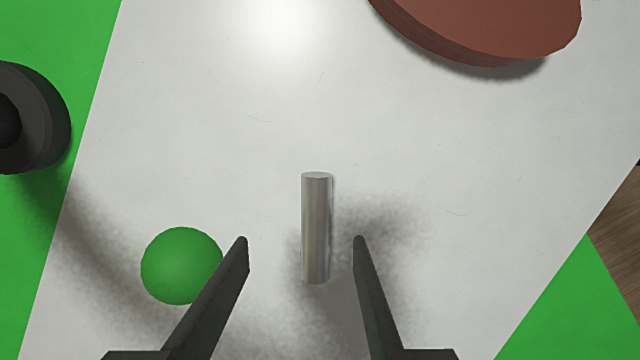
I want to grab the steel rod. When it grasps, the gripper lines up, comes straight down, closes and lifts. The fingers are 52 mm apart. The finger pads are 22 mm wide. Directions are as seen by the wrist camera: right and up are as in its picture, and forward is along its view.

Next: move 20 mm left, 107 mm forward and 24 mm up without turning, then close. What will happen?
A finger hits the steel rod on the way in.

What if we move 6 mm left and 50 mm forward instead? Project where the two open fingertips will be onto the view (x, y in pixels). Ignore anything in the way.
(258, 236) and (335, 235)

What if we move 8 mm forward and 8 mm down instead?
(252, 268) and (351, 267)

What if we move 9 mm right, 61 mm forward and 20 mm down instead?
(282, 261) and (355, 261)

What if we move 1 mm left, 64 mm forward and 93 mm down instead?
(270, 359) and (341, 359)
